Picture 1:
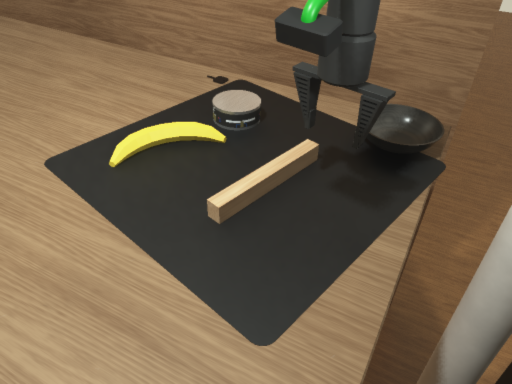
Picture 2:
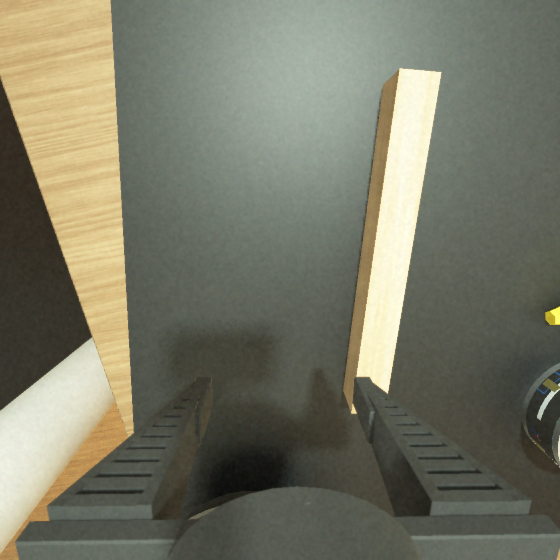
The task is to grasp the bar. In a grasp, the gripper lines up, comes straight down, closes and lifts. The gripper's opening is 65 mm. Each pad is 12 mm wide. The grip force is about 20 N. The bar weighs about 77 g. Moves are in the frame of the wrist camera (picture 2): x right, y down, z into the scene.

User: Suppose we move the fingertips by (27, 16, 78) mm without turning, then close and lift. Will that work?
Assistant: No

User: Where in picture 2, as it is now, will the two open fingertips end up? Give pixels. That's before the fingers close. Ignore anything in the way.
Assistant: (274, 376) and (368, 376)

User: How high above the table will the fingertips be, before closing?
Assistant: 16 mm

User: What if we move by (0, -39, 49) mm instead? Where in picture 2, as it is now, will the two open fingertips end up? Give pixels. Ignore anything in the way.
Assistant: (228, 299) and (336, 299)

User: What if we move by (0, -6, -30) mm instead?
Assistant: (195, 399) and (369, 398)

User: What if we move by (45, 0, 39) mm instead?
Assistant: (304, 369) and (417, 368)

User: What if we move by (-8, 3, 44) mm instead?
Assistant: (214, 371) and (324, 370)
